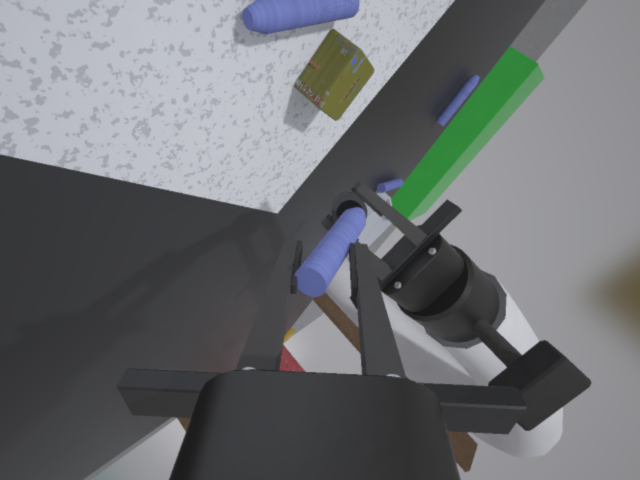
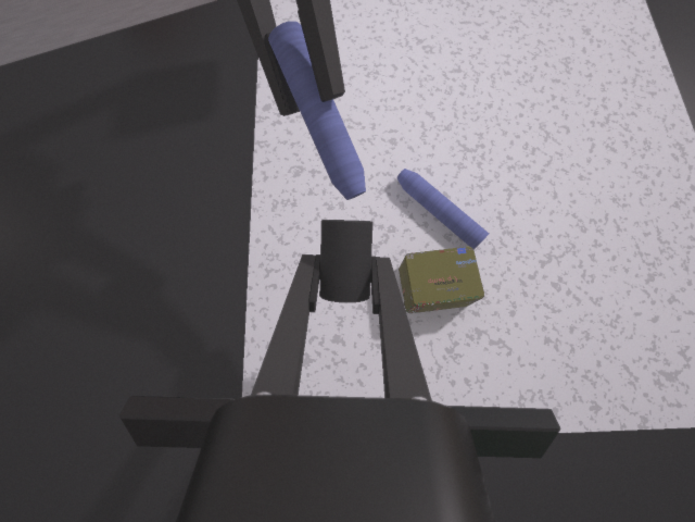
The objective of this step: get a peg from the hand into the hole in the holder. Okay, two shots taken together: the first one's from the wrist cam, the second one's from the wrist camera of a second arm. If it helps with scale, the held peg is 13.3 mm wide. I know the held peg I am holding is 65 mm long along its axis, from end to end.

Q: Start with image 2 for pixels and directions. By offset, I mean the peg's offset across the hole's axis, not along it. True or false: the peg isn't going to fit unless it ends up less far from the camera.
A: False
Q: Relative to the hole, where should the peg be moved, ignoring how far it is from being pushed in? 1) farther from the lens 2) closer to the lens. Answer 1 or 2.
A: 1
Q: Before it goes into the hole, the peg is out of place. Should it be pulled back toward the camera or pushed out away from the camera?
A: Pushed out
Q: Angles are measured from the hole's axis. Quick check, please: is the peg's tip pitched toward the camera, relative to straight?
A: Yes
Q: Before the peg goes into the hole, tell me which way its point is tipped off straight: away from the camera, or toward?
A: Toward
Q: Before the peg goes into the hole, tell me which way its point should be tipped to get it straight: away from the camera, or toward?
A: Away
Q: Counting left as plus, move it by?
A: 3.2 mm
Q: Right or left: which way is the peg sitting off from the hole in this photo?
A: right
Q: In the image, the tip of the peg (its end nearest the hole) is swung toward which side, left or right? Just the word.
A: right
